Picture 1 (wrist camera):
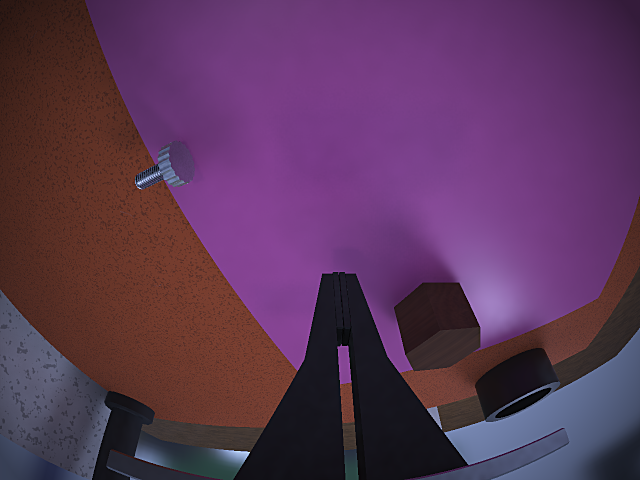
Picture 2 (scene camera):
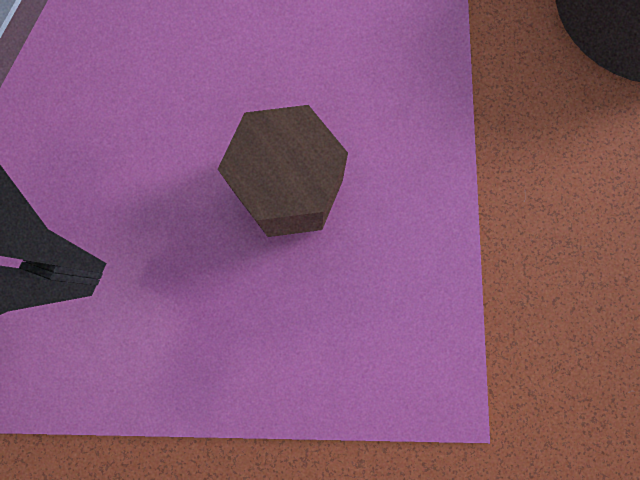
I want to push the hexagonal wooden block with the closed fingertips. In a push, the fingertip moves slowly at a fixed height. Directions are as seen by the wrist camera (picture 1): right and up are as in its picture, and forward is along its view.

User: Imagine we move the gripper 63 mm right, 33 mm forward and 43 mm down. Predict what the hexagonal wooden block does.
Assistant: It slides along with almost no turn.

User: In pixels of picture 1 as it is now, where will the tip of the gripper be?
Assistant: (438, 342)

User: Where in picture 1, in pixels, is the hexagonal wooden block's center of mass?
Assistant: (437, 327)
